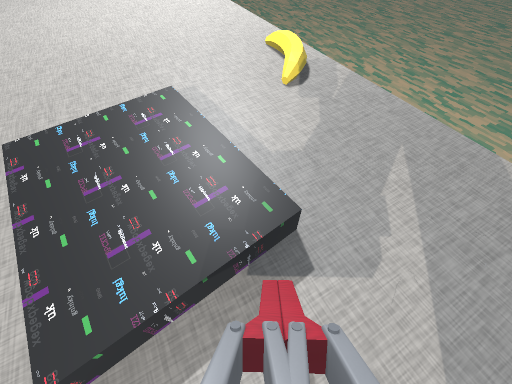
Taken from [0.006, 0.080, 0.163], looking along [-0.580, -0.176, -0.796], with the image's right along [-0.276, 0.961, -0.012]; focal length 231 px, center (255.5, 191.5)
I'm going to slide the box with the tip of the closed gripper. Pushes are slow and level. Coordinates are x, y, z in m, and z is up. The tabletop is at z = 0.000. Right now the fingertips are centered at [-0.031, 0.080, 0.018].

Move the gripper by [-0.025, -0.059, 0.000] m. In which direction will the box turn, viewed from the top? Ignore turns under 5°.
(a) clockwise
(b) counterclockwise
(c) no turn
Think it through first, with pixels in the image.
The push goes from [277, 292] to [202, 232].
In the image, it goes mostly left.
The center of mass is at [140, 184].
The push's line passes through the center of mass.
Pushing left, through the center of mass, slides it with almost no turn.
Answer: c

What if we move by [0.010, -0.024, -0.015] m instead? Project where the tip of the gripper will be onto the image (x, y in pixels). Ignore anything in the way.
[236, 303]

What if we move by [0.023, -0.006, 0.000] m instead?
[256, 332]
